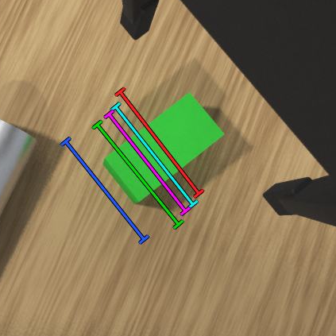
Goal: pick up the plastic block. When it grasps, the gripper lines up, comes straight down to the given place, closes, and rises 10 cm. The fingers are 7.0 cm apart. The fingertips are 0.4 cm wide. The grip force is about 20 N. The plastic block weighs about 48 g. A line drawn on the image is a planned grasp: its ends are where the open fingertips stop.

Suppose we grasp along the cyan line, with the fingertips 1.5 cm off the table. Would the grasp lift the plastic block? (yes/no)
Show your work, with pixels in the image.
Open fingertips: (115, 106) and (192, 204)
Way in: clear.
The fingers overlap it by 1.6 cm from their tips.
Width at the pads: 2.8 cm
Once gripped, the pads press on it head-on.
Weight: about 48 g
Center of mass: (160, 149), 0.5 cm horizontally from the middle of where it's gripped
The pads can hold that.
Answer: yes
